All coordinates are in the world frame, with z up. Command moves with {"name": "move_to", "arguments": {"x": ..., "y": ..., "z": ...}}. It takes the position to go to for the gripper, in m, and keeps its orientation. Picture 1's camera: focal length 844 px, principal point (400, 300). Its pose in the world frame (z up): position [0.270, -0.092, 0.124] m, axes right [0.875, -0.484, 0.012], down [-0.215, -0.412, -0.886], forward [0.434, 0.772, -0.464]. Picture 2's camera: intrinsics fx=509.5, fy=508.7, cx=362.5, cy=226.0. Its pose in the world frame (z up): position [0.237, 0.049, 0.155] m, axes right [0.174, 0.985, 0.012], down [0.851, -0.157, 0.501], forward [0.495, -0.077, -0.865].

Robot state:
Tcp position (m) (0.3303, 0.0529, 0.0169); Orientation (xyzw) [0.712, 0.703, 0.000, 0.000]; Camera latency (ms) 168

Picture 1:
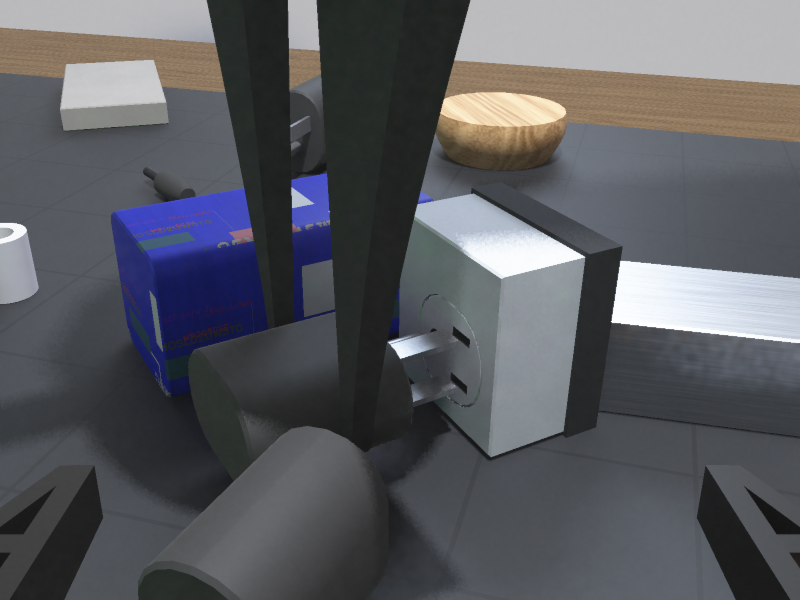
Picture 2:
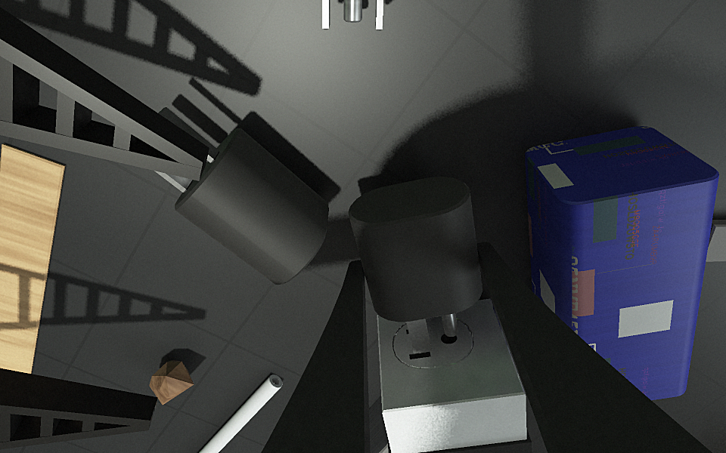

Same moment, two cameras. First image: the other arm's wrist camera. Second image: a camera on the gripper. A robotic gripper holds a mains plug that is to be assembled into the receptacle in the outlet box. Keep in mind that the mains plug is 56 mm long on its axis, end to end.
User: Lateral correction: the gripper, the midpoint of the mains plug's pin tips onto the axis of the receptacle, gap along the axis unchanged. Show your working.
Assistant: Now at (0.3303, 0.0529, 0.0169)
Move by (0.0000, -0.0012, 0.0001)
x: 0.3303 + 0.0000 = 0.3303
y: 0.0529 - 0.0012 = 0.0517
z: 0.0169 + 0.0001 = 0.0170
Answer: {"name": "move_to", "arguments": {"x": 0.3303, "y": 0.0517, "z": 0.0170}}

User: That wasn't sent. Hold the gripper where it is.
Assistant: {"name": "move_to", "arguments": {"x": 0.3303, "y": 0.0529, "z": 0.0169}}

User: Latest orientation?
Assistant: [0.712, 0.703, 0.000, 0.000]
